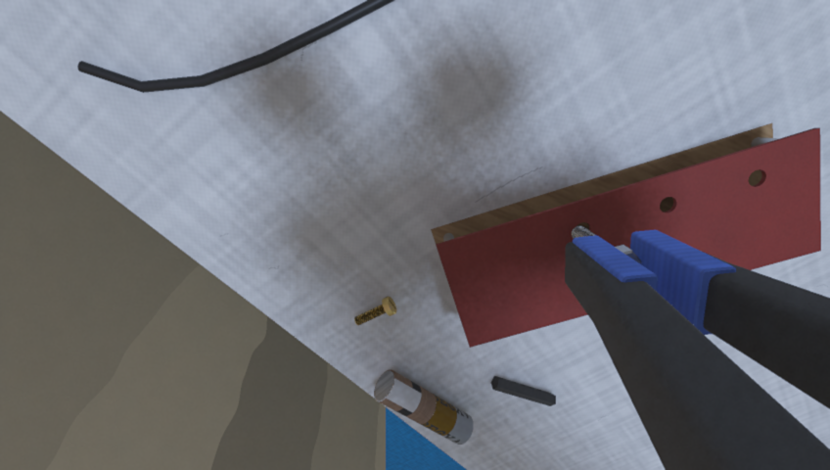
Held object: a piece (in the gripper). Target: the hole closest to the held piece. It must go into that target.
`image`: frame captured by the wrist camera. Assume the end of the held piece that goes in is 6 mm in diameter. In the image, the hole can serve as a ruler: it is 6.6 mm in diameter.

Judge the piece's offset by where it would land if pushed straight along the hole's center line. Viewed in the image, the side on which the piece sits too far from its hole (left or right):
Left
